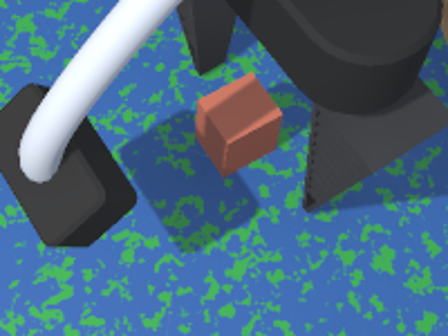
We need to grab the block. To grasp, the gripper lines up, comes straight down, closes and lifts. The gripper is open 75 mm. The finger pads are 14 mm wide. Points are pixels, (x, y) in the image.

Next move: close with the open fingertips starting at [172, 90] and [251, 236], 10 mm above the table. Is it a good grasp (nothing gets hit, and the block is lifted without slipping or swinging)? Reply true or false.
true
